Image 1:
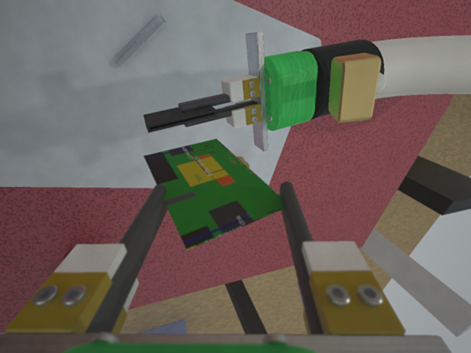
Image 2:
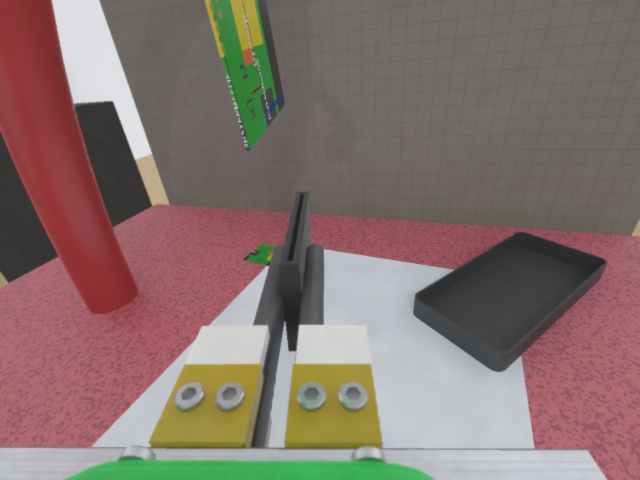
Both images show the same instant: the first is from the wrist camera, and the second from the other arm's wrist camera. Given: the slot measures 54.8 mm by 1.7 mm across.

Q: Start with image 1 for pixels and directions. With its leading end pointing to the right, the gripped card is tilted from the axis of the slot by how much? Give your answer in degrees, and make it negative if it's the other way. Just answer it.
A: -7

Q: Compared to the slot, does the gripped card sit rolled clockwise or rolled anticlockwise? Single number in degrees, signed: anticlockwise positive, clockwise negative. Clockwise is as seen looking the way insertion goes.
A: -5

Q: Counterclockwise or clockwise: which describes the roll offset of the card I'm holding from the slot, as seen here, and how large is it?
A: Clockwise, 5°.

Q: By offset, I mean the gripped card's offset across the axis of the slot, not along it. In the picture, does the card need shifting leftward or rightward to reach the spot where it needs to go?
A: It needs shifting rightward.

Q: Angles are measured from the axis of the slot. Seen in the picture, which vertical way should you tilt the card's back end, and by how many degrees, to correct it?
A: Up, 5°

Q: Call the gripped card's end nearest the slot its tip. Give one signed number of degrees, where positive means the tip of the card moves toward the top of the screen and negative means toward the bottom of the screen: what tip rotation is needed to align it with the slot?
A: -5

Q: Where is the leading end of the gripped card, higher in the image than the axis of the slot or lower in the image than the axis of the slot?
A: Lower

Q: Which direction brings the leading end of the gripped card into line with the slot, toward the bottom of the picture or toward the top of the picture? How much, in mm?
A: Up, 9.4 mm

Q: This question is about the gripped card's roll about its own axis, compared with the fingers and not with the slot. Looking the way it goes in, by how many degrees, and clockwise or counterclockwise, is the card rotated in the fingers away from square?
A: It's rotated 3° clockwise away from square.

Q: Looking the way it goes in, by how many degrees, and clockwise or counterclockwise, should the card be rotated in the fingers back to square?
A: It should be rotated 3° counterclockwise back to square.
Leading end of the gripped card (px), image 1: x=182, y=147
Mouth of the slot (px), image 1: x=183, y=120
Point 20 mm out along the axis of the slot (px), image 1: x=188, y=127
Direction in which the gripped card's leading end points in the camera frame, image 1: [-0.49, -0.51, 0.71]
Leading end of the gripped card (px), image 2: x=269, y=123
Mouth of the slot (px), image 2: x=297, y=219
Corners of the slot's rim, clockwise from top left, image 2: x=300, y=193, x=303, y=193, x=292, y=258, x=287, y=258
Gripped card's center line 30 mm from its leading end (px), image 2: x=246, y=19
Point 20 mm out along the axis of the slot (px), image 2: x=293, y=167
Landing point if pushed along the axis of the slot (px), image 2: x=278, y=209
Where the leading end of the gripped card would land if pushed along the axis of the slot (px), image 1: x=174, y=133

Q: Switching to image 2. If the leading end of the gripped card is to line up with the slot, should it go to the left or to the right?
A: Right

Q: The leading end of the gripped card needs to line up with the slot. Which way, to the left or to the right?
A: Right

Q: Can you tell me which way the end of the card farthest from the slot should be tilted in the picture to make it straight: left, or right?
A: Right

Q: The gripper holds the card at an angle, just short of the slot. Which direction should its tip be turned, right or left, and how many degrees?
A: Left, 7 degrees
